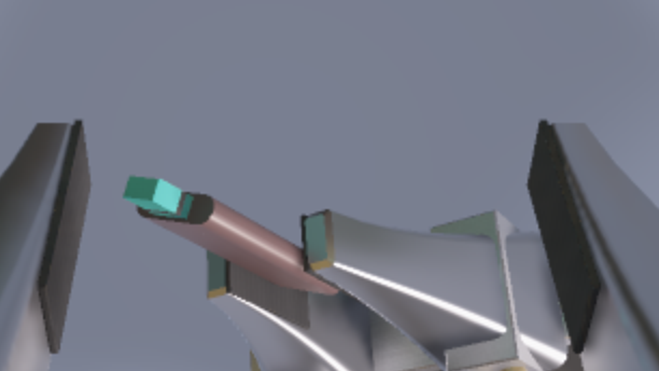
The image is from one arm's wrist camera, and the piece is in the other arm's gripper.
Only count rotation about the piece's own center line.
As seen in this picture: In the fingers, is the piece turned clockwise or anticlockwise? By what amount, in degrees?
22° clockwise

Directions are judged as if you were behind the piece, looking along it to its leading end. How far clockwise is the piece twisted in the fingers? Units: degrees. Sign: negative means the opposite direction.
-22

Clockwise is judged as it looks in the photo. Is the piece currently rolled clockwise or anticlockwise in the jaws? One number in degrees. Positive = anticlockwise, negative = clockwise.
-22

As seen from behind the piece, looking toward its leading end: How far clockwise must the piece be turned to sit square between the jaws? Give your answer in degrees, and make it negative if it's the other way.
22
